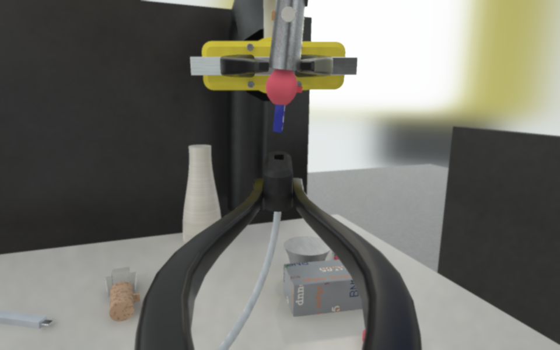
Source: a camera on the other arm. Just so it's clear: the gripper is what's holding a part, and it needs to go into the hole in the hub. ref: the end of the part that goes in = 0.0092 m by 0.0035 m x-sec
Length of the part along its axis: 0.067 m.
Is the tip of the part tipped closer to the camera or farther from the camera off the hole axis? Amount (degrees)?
1° closer

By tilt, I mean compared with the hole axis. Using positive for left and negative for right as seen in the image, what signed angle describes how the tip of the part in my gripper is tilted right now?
6°

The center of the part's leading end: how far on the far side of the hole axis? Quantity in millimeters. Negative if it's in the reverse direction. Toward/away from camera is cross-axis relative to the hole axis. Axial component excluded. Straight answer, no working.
-28.6

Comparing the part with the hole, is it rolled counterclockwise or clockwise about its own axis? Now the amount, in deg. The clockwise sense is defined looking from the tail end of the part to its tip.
3° clockwise
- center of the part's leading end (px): (277, 130)
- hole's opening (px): (278, 156)
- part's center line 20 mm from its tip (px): (282, 79)
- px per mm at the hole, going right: 2.0
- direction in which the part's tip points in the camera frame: [-0.10, 0.95, 0.31]
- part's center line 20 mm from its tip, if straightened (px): (277, 79)
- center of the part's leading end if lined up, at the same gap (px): (278, 117)
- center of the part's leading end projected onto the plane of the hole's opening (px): (277, 175)
